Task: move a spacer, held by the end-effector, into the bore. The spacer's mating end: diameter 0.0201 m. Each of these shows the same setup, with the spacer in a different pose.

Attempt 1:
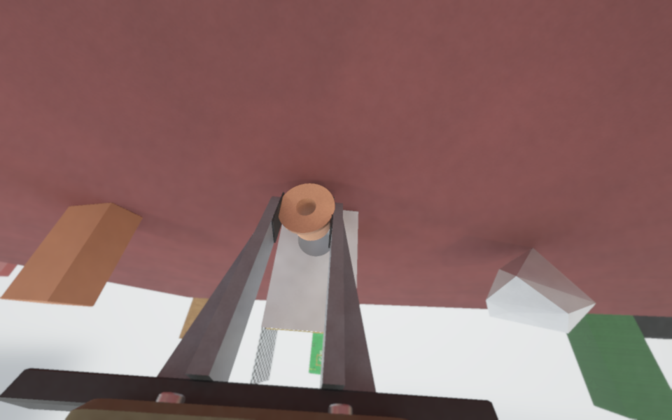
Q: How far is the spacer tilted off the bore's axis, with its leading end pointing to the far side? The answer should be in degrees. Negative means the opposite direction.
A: -1.8
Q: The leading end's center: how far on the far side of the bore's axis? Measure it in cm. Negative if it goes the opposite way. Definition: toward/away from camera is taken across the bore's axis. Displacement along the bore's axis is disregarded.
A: +0.37
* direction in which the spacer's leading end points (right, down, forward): [0.09, 0.50, 0.86]

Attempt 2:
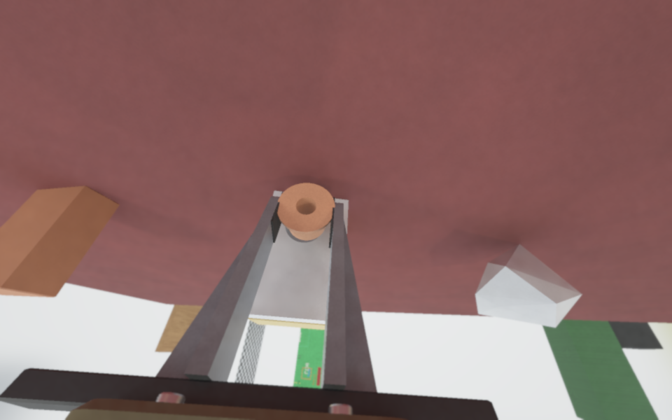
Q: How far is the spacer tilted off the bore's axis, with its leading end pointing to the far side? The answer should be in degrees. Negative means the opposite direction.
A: +0.1
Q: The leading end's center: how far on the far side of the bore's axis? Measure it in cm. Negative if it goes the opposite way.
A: -0.17
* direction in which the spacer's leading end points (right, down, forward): [-0.08, 0.52, 0.85]

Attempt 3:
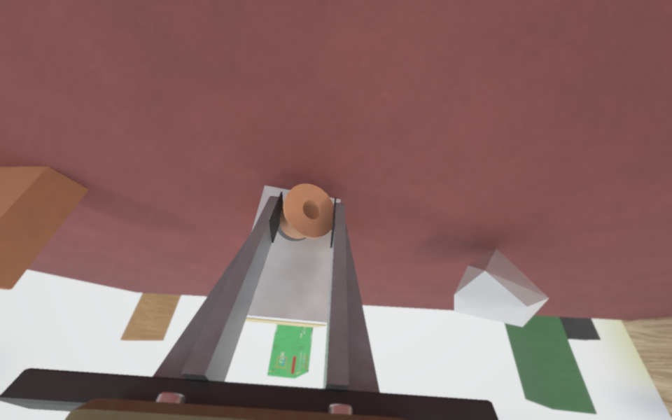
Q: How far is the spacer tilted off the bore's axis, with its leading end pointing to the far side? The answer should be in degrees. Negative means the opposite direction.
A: +4.0
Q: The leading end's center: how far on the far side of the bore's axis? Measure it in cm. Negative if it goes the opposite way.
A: -0.01
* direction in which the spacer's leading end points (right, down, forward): [-0.56, 0.33, 0.76]

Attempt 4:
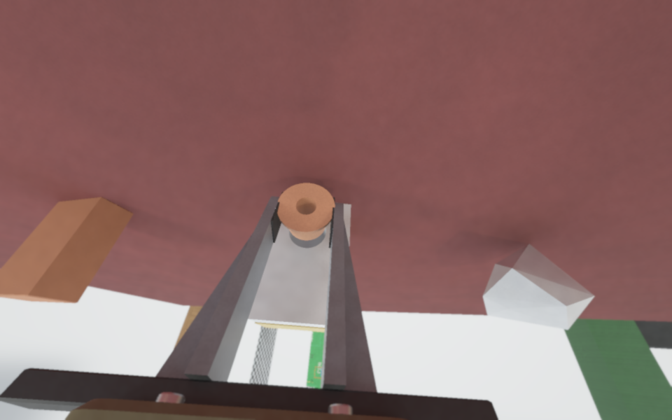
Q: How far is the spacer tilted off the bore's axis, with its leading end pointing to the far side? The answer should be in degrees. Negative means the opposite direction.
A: 0.0
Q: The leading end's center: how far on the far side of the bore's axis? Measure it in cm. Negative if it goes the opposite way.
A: 0.00
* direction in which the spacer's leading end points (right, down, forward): [-0.08, 0.52, 0.85]

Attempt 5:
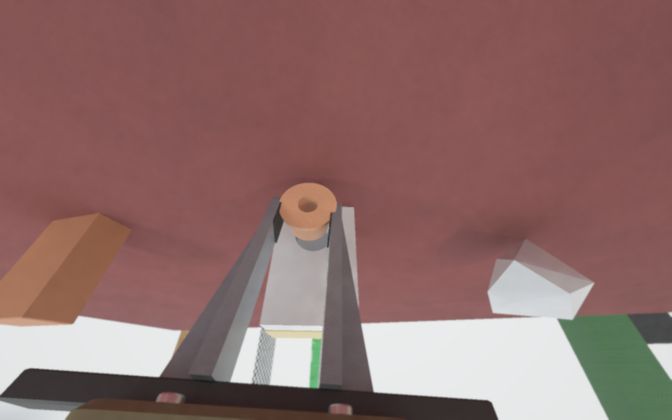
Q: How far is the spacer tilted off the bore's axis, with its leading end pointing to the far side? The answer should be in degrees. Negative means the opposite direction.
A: -1.3
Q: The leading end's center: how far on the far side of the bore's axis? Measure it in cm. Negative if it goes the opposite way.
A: -0.01
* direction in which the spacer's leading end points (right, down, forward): [-0.05, 0.59, 0.81]

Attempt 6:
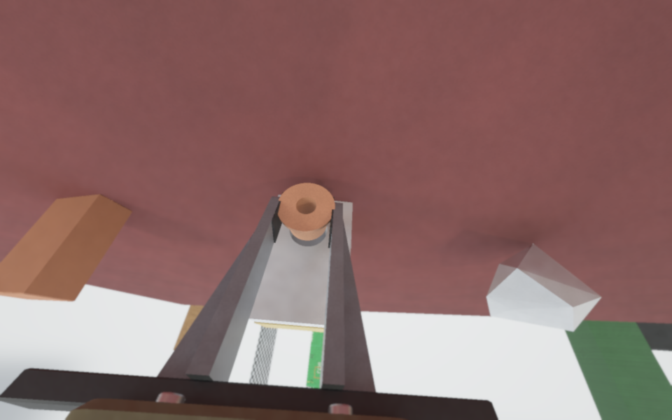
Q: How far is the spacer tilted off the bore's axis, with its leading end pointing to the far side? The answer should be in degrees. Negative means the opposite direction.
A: -1.3
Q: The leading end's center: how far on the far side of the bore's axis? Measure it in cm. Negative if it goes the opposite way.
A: 0.00
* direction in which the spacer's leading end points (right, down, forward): [-0.05, 0.53, 0.84]

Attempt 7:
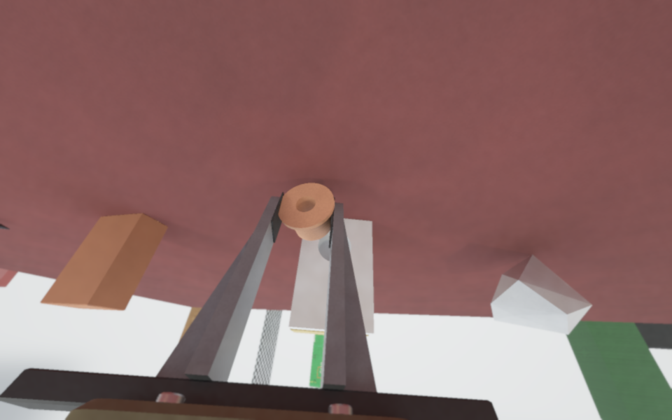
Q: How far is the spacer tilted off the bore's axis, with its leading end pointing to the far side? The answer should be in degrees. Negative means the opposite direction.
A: -5.6
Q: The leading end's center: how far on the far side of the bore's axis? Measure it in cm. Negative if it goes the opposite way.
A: +0.02
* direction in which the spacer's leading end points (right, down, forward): [0.15, 0.60, 0.78]

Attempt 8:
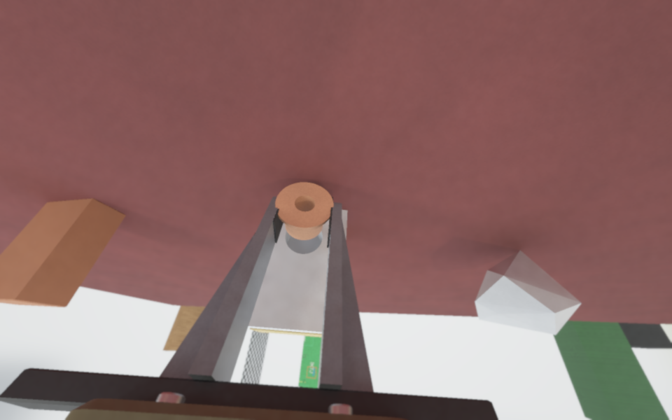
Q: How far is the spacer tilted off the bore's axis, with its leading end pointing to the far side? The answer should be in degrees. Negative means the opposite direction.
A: -5.6
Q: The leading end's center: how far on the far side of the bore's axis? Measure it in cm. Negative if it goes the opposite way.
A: +0.20
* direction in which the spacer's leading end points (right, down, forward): [-0.13, 0.60, 0.79]
